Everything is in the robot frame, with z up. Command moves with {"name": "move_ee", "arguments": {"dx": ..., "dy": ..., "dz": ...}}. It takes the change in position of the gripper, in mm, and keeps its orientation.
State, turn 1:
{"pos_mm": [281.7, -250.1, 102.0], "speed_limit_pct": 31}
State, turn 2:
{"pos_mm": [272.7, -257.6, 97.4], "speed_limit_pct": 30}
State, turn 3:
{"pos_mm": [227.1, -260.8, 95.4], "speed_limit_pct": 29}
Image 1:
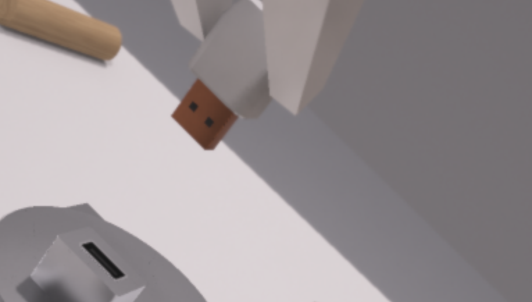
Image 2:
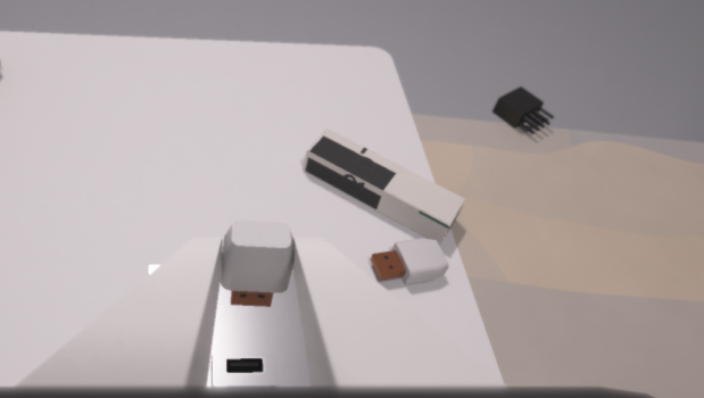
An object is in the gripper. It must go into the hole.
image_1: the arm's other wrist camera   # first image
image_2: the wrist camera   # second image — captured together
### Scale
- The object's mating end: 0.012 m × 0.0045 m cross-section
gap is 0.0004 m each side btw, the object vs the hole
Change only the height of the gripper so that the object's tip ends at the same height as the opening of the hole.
{"name": "move_ee", "arguments": {"dx": 0.0, "dy": 0.0, "dz": -40.4}}
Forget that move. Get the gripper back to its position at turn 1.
{"name": "move_ee", "arguments": {"dx": 54.6, "dy": 10.7, "dz": 6.6}}
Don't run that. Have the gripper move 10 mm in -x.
{"name": "move_ee", "arguments": {"dx": -10.0, "dy": 0.0, "dz": 0.0}}
